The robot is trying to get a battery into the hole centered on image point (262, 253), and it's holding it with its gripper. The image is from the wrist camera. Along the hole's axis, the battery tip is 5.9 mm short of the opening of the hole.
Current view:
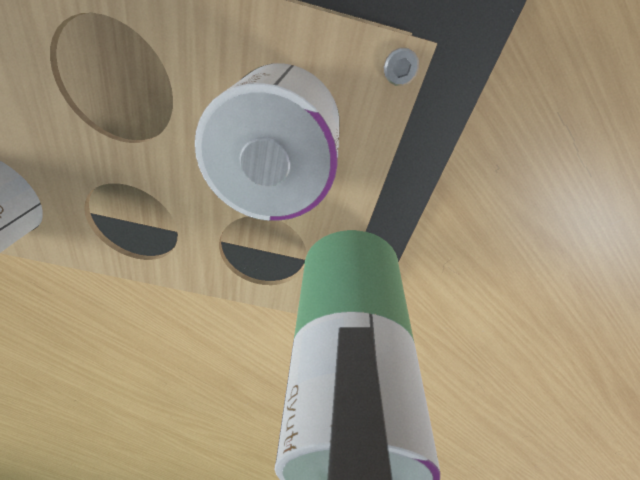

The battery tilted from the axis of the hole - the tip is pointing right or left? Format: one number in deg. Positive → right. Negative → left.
0

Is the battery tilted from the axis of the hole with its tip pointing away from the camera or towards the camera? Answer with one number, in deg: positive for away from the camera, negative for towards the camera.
-1

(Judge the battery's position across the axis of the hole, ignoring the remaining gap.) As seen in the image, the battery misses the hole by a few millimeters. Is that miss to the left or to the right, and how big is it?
To the right, 25.9 mm

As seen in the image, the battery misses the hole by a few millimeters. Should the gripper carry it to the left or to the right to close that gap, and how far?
To the left, 25.9 mm

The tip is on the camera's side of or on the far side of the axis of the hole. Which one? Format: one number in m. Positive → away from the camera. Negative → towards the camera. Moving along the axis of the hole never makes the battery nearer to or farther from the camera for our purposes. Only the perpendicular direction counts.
-0.0048

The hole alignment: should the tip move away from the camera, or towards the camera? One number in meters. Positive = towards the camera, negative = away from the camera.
-0.0048
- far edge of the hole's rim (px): (261, 284)
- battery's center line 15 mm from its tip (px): (351, 308)
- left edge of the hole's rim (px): (219, 246)
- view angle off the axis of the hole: 40°
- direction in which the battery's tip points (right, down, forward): [0.06, -0.60, 0.80]
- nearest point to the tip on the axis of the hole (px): (258, 265)
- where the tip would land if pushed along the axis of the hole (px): (350, 253)
